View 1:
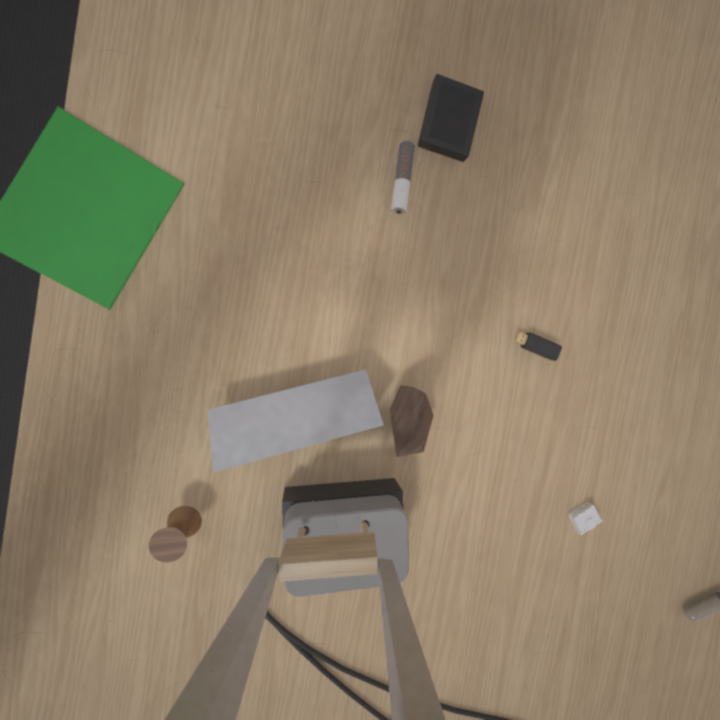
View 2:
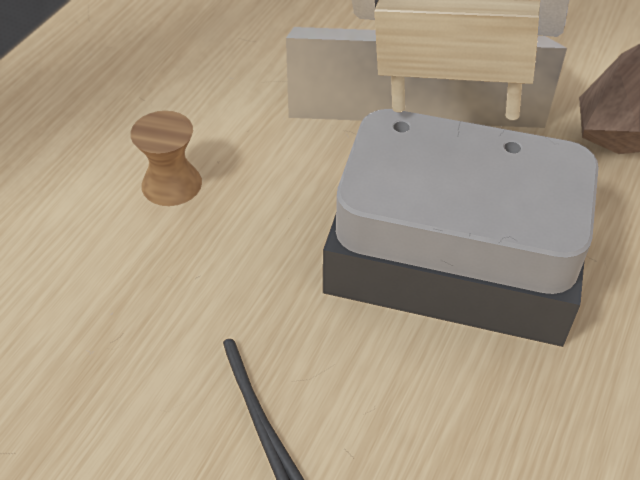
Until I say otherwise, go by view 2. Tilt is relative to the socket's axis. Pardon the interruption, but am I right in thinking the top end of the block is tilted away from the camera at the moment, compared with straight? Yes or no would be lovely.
Yes
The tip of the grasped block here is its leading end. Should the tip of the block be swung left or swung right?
It should be swung left.
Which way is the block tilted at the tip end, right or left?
Right
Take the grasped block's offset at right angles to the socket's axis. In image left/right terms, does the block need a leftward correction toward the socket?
No
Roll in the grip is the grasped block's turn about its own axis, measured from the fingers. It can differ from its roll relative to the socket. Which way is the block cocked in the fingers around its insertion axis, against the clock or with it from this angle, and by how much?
Against the clock, 5°
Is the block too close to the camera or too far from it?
Too far
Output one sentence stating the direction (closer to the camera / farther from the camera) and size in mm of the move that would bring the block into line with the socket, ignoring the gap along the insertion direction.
Move it 3.8 mm closer to the camera.
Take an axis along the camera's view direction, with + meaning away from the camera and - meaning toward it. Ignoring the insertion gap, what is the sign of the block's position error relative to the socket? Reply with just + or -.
+
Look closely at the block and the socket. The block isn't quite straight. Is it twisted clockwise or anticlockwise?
anticlockwise
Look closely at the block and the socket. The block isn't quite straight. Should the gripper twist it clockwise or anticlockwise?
clockwise
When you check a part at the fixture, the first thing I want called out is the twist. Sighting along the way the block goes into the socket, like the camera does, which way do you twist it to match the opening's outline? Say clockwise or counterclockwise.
clockwise
